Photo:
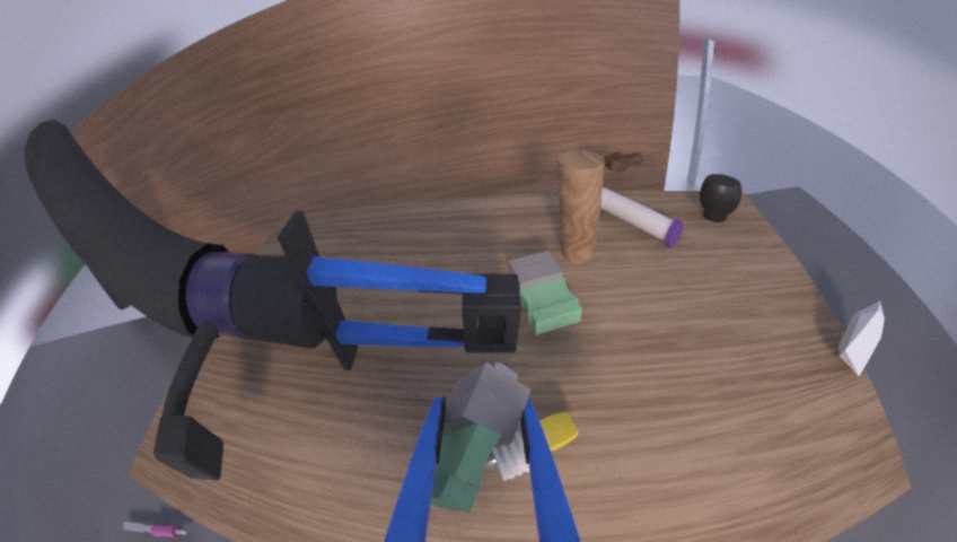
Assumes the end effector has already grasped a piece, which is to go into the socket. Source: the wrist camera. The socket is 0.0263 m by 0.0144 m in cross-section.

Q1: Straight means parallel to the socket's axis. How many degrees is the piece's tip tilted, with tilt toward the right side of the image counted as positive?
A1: 21°
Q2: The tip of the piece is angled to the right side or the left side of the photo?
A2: It is angled to the right side.
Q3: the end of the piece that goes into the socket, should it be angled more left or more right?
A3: left
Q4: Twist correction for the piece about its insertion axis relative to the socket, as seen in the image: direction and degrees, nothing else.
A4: counterclockwise 30°
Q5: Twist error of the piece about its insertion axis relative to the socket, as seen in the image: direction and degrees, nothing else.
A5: clockwise 30°
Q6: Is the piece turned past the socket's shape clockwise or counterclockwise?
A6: clockwise
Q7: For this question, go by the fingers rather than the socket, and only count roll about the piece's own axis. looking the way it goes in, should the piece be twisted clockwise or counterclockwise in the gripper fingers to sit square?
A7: counterclockwise
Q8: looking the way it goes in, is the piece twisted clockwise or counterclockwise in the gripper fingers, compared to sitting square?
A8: clockwise
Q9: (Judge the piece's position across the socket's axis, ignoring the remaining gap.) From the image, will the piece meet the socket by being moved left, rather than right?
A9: Yes
